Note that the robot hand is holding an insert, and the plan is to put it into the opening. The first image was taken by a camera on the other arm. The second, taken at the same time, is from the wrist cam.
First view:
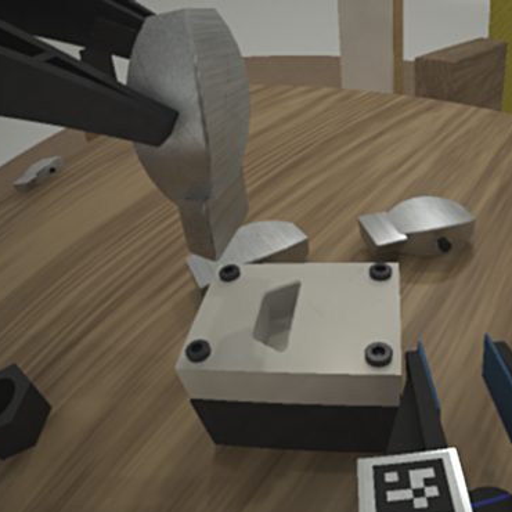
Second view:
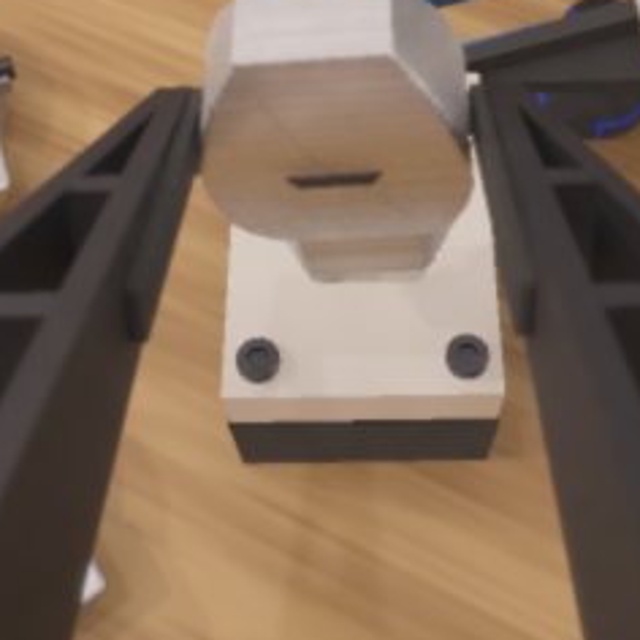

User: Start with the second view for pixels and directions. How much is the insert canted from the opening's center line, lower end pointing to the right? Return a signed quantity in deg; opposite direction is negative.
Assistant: 5.8

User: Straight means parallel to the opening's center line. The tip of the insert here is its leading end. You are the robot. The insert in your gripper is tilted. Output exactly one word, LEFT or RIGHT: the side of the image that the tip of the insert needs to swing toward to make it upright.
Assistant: LEFT

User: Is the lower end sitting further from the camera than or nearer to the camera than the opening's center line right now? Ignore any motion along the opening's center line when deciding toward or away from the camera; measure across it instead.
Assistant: Nearer

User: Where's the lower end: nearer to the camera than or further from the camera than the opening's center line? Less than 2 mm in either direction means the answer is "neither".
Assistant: Nearer
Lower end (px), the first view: x=217, y=235
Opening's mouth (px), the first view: x=275, y=313
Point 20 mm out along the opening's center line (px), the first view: x=262, y=254
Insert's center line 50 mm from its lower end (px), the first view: x=184, y=26
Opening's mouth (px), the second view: x=367, y=251
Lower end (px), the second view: x=368, y=243
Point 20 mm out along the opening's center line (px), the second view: x=366, y=197
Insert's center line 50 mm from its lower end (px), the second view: x=316, y=41
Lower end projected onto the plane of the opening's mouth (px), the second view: x=369, y=311
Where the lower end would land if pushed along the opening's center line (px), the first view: x=240, y=313
